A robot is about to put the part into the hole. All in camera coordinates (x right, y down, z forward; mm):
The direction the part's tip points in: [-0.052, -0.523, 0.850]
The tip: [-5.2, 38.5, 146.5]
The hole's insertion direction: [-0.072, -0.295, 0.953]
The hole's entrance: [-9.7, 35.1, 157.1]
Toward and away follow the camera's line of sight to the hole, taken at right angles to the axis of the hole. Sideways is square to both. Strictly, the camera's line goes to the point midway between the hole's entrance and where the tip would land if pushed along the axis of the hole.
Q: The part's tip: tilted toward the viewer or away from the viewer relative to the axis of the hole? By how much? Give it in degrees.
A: 14 degrees toward

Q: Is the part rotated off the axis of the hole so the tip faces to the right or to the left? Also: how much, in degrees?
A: 1 degree right

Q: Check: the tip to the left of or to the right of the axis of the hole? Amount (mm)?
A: 3.7 mm right
